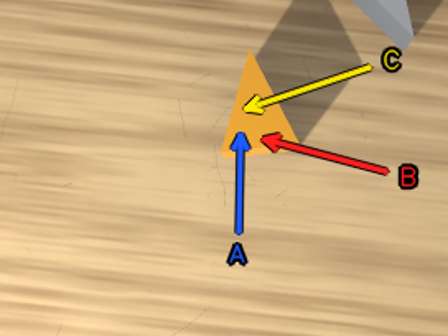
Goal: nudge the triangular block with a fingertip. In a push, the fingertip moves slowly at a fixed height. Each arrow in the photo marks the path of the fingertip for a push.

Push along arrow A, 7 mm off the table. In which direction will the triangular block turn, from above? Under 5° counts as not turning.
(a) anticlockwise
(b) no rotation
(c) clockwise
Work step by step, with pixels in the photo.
The push goes from (238, 231) to (240, 135).
In the photo, it goes mostly up.
The center of mass is at (257, 119).
The push's line passes left of the center of mass.
Pushing up, left of the center of mass, turns it clockwise.
Answer: c
